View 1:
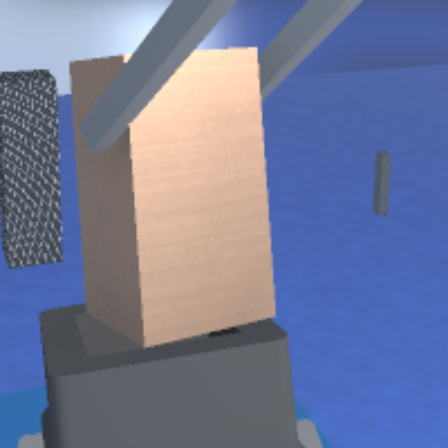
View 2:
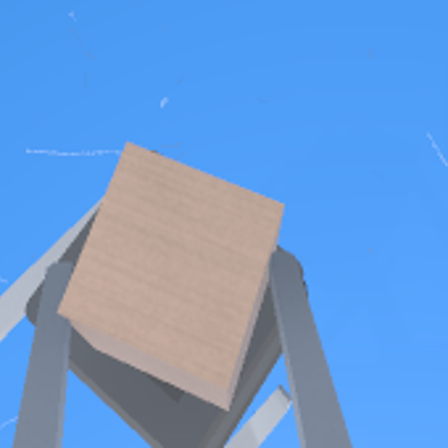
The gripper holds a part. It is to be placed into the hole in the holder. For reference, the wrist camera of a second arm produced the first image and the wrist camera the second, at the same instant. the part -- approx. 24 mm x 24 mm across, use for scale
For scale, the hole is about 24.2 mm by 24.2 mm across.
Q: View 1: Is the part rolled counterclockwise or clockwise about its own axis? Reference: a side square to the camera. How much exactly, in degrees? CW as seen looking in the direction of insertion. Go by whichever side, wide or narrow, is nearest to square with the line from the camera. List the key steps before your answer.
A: Across its tip, its midline runs from [113, 328] to [237, 300]
Square to the camera, that would run from [107, 319] to [247, 308]
So it's rolled about 27° counterclockwise
=> counterclockwise, 27°
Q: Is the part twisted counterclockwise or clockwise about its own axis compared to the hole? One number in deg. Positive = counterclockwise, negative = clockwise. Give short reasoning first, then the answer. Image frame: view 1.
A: Across its tip, its midline runs from [113, 328] to [237, 300]
Matched to the hole, that would run from [107, 322] to [245, 305]
So it's rolled about 16° counterclockwise
=> 16
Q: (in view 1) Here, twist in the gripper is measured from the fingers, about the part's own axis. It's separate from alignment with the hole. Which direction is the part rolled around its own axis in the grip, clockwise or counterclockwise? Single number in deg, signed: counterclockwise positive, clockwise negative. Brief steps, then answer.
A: Across its tip, its midline runs from [113, 328] to [237, 300]
Square in the fingers, that would run from [131, 334] to [217, 295]
So it's rolled about 25° clockwise
=> -25
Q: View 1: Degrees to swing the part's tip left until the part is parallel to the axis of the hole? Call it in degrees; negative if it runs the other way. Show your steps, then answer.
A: Tip at [177, 313]
30 mm back along its center line: [165, 138]
If it were straight, that would be at [160, 138]
The difference has a component of 5.3 px right
At about 5.85 px/mm, that's 5.3 / 5.85 = 0.9 mm
Its back end leans asin(0.9 / 30) = 2° that way, so its tip points left
=> -2
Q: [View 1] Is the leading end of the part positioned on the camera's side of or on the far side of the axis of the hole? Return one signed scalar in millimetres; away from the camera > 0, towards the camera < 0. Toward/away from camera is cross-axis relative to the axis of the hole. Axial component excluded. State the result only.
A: 1.2
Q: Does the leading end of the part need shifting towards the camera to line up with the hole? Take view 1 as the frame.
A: yes
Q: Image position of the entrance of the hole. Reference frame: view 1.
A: [152, 322]
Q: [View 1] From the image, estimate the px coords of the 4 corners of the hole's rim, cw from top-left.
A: [74, 314], [204, 294], [241, 332], [87, 357]
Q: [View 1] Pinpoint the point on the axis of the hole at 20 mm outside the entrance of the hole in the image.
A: [140, 204]
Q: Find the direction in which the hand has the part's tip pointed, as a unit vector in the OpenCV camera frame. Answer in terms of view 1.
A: [0.07, 1.00, -0.01]
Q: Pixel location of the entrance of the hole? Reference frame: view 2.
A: [164, 290]
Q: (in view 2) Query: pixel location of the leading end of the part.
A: [186, 305]
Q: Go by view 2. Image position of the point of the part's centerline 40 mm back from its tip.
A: [174, 262]
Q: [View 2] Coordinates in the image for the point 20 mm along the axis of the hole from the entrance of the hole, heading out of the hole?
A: [154, 267]
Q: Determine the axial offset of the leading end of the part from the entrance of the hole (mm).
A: 0.6 mm
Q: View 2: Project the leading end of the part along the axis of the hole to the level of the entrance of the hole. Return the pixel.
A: [186, 306]
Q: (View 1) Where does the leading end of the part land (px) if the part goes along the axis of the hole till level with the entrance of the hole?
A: [178, 317]
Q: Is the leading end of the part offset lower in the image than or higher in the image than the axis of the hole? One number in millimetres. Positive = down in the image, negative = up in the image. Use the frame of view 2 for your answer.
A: 2.5
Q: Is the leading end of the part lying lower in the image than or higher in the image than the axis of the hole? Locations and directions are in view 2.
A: lower
